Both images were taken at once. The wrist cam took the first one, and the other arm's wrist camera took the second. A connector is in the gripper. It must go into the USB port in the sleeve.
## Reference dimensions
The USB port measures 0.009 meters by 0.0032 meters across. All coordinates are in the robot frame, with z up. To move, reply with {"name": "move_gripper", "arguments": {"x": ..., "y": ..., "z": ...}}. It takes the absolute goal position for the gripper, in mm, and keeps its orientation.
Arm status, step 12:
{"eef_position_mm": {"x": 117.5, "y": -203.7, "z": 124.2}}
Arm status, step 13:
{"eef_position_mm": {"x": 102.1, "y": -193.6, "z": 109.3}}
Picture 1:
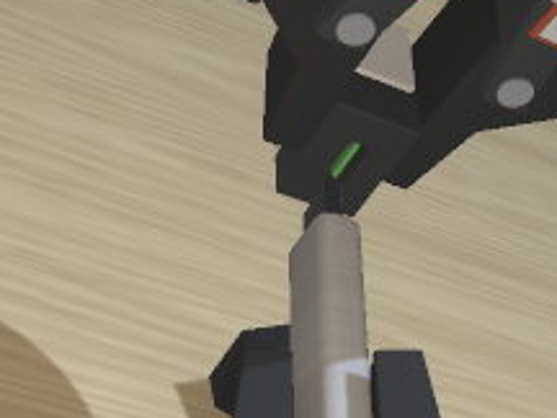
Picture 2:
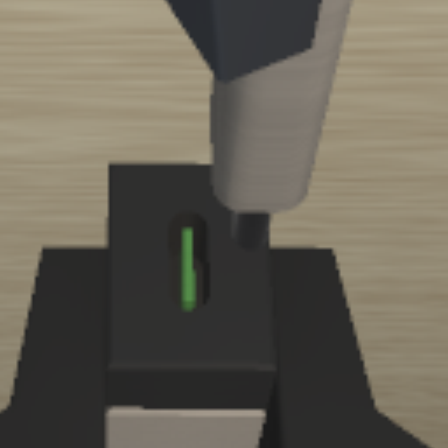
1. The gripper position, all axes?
{"x": 102.1, "y": -193.6, "z": 109.3}

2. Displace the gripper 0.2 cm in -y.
{"name": "move_gripper", "arguments": {"x": 102.1, "y": -195.6, "z": 109.3}}
